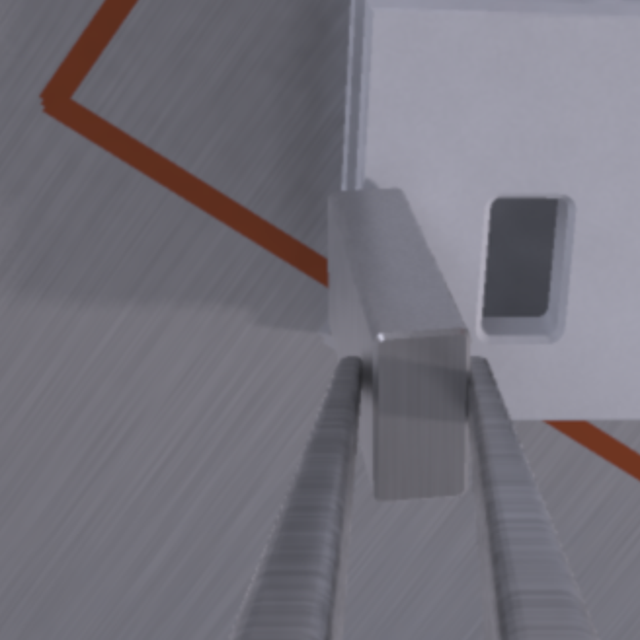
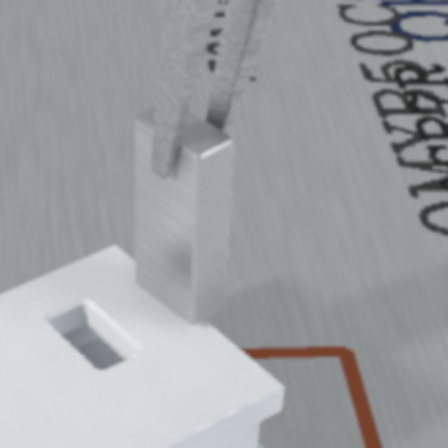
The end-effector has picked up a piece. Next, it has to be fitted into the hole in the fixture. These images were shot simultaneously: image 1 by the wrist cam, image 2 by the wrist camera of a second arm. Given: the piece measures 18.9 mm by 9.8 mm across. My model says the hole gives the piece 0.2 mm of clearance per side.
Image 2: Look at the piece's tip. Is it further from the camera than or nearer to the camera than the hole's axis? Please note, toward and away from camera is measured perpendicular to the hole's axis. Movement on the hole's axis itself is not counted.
further
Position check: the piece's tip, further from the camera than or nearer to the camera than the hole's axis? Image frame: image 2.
further
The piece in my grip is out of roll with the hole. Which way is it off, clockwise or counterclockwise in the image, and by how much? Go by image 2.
Counterclockwise, by 3°.
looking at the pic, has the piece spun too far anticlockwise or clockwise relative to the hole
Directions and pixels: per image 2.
anticlockwise
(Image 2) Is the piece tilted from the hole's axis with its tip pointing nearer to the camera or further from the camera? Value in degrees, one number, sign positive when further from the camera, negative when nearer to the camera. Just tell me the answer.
2
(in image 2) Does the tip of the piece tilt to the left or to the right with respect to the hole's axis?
right
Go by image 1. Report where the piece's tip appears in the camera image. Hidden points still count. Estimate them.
(366, 258)
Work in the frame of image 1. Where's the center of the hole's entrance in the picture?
(525, 270)
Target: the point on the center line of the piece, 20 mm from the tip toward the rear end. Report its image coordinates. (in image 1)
(389, 324)
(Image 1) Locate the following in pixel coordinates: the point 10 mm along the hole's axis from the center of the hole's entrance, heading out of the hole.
(540, 301)
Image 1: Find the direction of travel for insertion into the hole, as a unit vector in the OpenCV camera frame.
[-0.12, -0.28, 0.95]
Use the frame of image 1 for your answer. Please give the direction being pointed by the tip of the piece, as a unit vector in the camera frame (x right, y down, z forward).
[-0.16, -0.28, 0.95]
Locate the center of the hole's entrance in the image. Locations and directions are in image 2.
(92, 333)
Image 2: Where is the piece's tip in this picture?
(179, 295)
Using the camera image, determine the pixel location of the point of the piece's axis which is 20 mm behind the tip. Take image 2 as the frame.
(181, 220)
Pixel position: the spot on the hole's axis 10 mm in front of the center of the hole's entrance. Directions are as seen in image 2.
(93, 295)
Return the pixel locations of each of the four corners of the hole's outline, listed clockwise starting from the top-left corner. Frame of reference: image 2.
(45, 317), (85, 299), (141, 349), (100, 369)
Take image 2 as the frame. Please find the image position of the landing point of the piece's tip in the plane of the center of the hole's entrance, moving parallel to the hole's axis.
(178, 301)
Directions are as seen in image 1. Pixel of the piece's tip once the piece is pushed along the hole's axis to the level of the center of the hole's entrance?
(365, 253)
